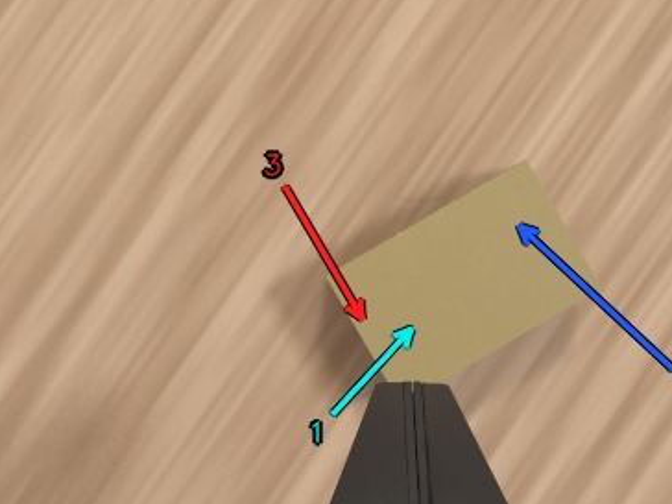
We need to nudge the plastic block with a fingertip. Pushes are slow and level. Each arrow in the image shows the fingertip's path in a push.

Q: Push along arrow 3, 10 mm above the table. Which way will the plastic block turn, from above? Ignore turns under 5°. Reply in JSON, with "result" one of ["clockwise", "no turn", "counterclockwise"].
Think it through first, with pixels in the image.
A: The push goes from (285, 187) to (361, 317).
In the image, it goes mostly down.
The center of mass is at (458, 280).
The push's line passes left of the center of mass.
Pushing down, left of the center of mass, turns it counterclockwise.
Answer: {"result": "counterclockwise"}
